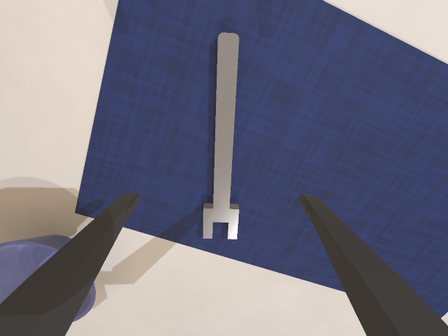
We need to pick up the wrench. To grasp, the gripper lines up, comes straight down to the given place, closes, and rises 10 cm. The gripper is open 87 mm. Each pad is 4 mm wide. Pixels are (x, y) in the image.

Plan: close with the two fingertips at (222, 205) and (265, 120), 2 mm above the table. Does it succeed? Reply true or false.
false
